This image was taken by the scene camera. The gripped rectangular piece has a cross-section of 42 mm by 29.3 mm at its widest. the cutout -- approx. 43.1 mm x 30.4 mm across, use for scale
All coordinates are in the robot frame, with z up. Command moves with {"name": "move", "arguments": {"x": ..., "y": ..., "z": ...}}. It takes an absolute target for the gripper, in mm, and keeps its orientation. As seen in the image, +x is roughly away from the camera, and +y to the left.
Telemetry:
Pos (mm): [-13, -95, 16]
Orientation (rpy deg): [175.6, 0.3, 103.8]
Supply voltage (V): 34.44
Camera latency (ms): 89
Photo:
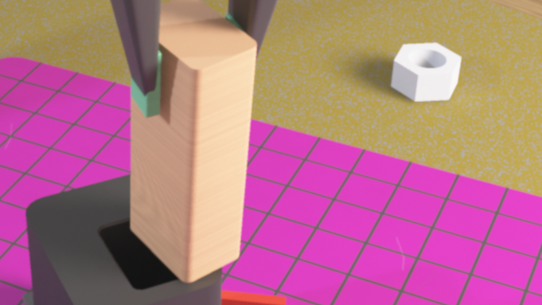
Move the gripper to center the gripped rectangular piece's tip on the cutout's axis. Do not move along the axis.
{"name": "move", "arguments": {"x": -13, "y": -80, "z": 16}}

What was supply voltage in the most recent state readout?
34.44 V

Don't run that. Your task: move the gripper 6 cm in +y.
{"name": "move", "arguments": {"x": -13, "y": -35, "z": 16}}
